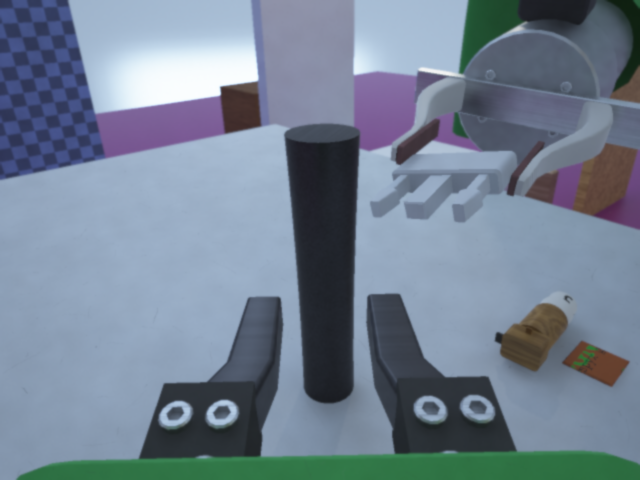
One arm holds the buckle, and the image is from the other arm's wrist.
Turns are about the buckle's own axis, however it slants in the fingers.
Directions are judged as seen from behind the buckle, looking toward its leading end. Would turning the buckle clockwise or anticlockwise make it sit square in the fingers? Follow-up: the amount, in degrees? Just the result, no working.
16 degrees anticlockwise
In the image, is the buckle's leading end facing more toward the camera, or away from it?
Toward
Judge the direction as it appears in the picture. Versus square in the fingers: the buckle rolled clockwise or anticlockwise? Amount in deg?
16 degrees anticlockwise
